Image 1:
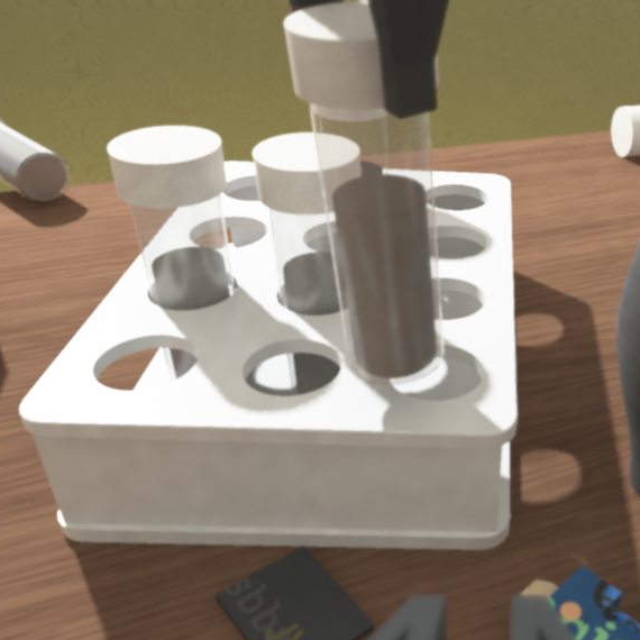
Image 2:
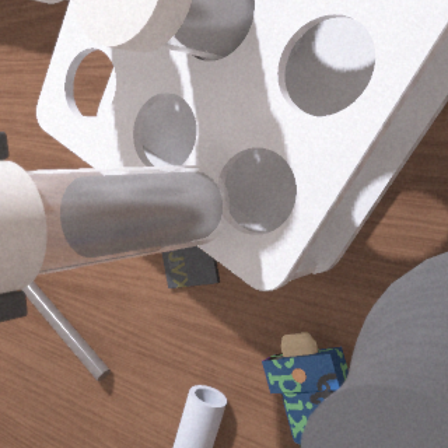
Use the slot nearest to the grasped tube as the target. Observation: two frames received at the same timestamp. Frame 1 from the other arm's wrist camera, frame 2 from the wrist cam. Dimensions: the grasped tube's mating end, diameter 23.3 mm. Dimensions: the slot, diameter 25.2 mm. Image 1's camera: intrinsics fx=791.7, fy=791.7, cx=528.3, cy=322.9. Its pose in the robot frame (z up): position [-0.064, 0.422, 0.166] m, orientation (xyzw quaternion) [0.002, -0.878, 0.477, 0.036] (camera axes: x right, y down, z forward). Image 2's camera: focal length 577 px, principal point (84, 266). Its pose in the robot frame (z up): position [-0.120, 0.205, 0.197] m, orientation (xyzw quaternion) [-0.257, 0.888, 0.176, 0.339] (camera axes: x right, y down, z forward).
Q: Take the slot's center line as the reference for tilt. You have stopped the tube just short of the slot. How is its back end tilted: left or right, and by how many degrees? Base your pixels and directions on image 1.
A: Left, 3°
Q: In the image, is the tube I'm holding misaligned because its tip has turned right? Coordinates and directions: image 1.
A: Yes
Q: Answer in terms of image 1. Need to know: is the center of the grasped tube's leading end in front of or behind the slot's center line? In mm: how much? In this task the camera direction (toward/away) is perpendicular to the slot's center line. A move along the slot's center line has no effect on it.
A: 8.4 mm in front
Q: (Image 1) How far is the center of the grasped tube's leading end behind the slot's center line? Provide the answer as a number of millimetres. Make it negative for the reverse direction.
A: -8.4
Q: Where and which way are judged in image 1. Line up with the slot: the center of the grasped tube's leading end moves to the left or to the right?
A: Right
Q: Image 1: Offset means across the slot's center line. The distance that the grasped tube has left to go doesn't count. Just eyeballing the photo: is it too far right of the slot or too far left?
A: It's too far left.
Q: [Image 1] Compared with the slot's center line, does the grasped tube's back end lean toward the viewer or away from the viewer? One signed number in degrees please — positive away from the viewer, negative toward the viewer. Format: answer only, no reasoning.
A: -2
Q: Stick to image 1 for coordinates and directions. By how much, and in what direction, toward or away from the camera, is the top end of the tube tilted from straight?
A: 2° toward the camera
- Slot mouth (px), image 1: (436, 371)
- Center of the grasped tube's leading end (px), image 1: (396, 358)
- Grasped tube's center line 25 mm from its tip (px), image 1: (387, 271)
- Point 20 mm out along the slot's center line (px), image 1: (436, 306)
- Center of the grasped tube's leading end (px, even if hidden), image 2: (197, 205)
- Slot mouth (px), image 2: (254, 191)
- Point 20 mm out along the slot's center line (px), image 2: (218, 195)
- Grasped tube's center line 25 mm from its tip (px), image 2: (140, 211)
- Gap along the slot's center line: 10.5 mm
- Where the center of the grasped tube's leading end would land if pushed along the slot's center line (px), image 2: (216, 203)
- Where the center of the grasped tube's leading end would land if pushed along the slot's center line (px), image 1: (398, 391)
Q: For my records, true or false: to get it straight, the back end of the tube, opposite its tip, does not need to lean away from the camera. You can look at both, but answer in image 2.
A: True
